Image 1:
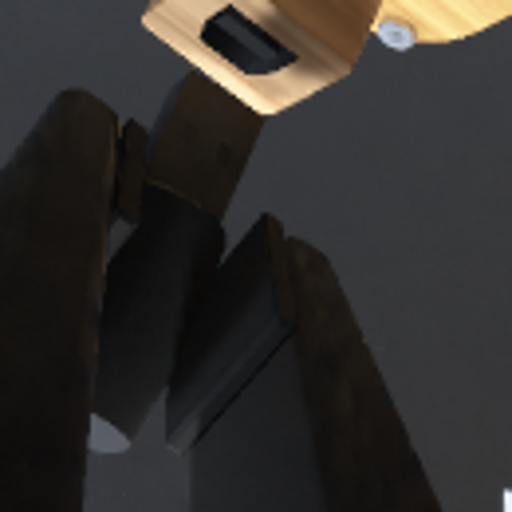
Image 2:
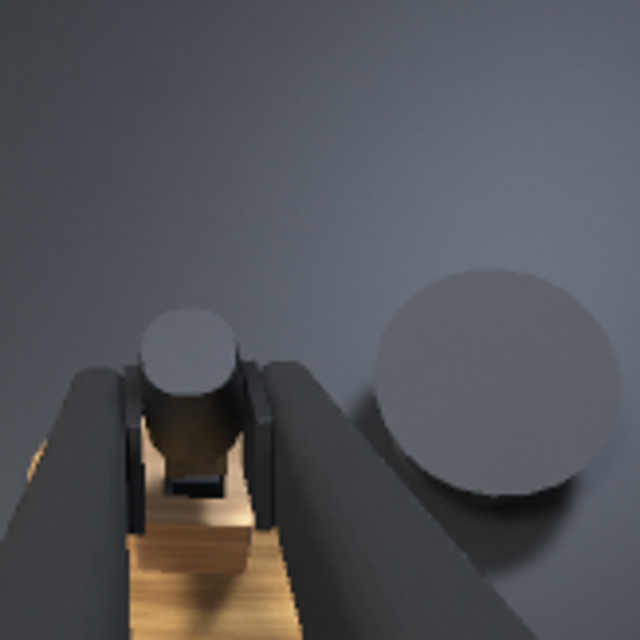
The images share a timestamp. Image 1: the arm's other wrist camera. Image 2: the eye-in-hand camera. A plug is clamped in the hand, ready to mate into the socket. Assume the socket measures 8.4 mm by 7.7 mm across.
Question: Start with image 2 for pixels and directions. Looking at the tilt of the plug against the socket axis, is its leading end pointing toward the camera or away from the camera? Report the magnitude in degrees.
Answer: Away, 1°
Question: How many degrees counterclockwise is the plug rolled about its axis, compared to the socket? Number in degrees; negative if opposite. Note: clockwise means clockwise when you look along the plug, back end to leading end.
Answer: 5
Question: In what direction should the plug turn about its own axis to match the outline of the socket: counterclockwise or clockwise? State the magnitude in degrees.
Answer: Clockwise, 5°
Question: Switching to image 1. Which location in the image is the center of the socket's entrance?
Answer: (243, 44)
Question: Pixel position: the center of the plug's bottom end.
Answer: (212, 105)
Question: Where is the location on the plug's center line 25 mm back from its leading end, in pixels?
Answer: (102, 345)
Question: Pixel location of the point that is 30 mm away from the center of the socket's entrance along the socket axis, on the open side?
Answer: (103, 316)
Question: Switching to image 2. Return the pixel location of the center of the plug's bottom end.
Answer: (196, 452)
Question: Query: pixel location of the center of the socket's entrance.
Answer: (195, 471)
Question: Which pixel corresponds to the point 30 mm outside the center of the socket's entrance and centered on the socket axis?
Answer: (198, 382)
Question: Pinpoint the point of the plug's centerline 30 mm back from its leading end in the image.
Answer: (189, 359)
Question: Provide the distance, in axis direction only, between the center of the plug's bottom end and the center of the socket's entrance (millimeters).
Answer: 7.4 mm
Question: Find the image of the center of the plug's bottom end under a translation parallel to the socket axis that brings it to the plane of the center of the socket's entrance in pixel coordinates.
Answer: (195, 471)
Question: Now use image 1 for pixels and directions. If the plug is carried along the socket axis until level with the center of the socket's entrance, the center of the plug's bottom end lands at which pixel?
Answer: (243, 44)
